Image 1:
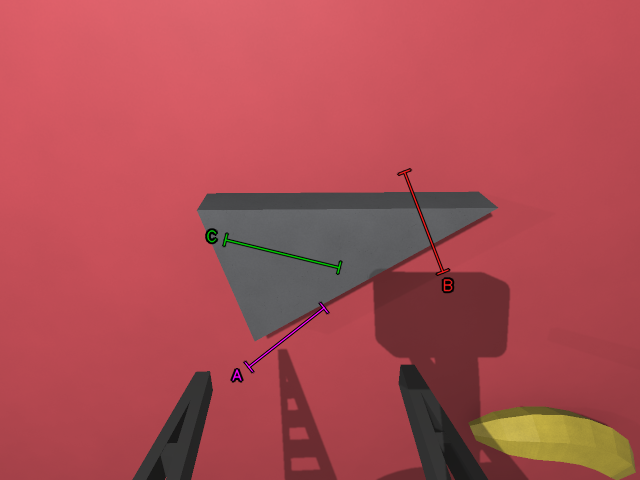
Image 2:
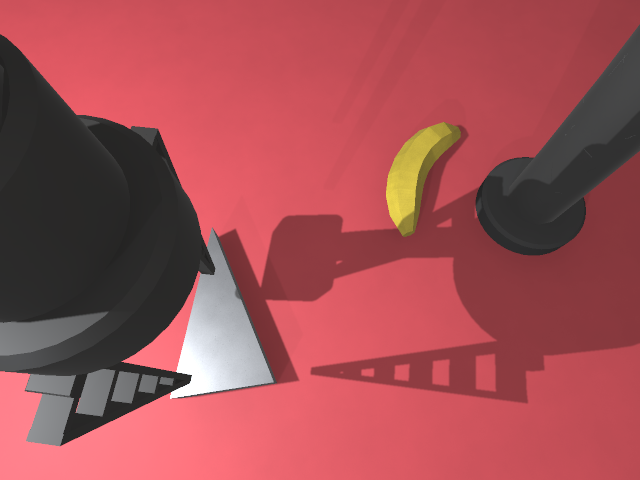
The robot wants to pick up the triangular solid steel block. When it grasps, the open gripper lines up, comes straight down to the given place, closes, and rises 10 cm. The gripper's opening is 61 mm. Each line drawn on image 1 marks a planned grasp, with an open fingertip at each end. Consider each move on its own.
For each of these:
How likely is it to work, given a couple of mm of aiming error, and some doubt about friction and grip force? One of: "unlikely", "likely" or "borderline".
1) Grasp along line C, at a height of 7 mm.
unlikely
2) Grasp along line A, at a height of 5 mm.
unlikely
